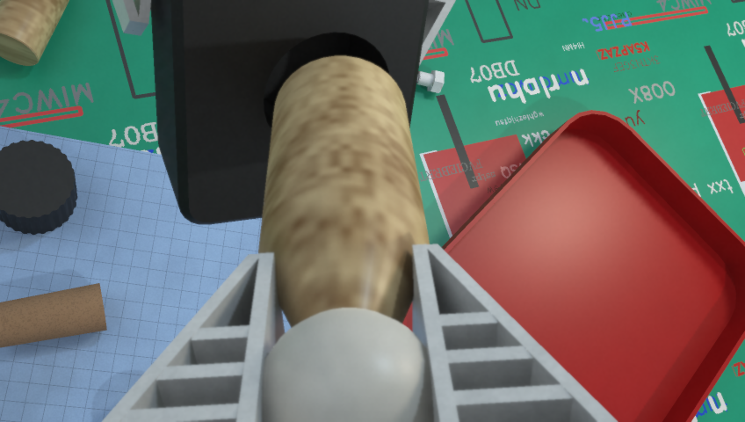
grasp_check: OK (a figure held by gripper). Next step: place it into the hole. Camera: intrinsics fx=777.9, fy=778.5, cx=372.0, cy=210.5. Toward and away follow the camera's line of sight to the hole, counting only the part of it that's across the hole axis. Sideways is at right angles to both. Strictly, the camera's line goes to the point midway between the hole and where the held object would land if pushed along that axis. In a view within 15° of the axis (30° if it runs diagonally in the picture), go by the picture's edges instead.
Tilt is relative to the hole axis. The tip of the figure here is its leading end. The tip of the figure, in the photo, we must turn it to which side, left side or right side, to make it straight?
left

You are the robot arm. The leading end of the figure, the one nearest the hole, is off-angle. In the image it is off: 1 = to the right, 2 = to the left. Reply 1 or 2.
1

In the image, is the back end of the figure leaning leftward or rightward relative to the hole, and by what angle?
Leftward, 16°

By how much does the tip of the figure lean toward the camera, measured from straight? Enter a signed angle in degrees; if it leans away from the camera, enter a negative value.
-10°

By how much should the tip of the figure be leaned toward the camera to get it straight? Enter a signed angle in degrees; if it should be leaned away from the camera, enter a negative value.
10°

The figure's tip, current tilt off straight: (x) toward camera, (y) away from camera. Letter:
y
